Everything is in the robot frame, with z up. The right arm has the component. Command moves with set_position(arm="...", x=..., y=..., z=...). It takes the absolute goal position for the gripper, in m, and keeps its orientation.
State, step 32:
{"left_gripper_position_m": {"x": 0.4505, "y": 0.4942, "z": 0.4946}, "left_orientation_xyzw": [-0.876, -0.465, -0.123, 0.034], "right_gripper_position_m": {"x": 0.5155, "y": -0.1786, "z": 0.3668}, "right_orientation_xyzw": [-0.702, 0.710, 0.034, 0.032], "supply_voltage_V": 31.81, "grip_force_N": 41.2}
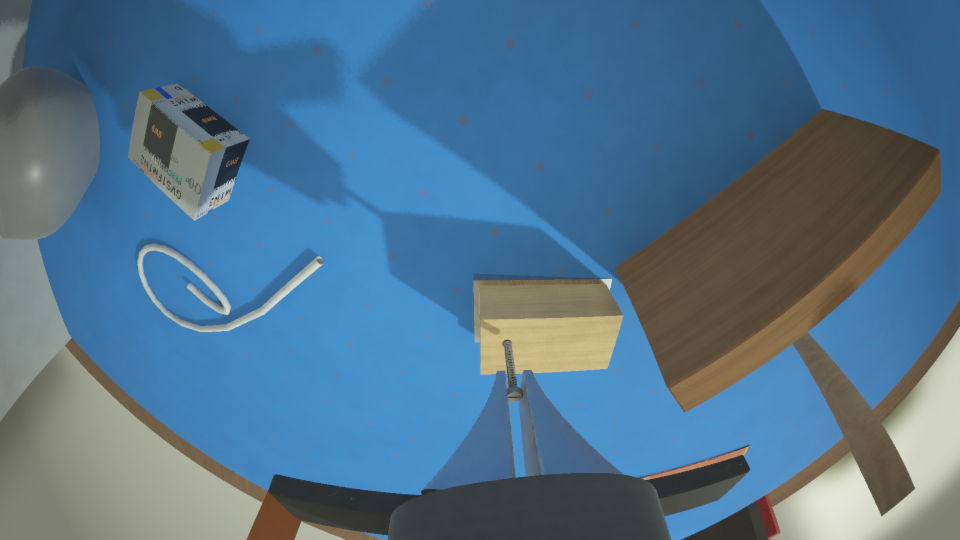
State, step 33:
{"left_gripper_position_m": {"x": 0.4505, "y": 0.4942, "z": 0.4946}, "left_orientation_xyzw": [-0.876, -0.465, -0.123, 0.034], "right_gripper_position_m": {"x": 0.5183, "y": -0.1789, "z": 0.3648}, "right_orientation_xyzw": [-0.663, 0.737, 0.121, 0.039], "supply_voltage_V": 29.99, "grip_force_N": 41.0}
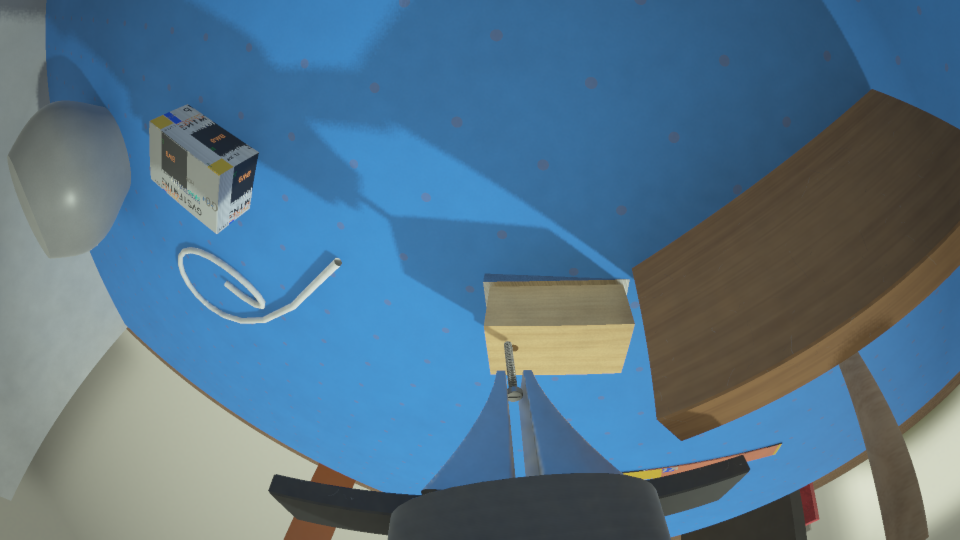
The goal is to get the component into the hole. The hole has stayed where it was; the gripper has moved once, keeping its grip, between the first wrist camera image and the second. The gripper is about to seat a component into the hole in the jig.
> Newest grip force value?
41.0 N

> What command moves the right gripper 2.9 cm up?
set_position(arm="right", x=0.5183, y=-0.1789, z=0.3938)
